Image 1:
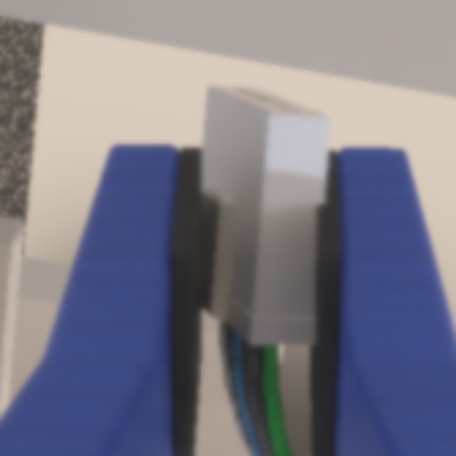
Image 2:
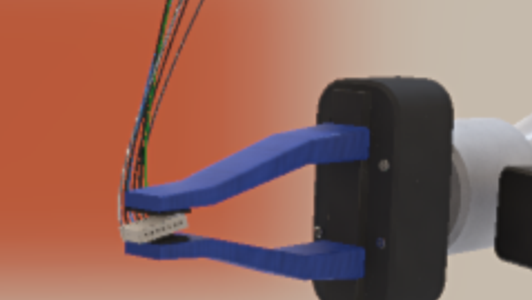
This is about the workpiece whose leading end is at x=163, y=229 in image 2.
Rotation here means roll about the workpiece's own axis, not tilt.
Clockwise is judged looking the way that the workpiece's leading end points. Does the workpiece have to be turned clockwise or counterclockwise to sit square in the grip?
counterclockwise
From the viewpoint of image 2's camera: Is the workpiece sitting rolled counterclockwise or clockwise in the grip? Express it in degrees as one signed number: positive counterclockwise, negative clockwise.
16
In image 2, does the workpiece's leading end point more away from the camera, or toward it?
toward
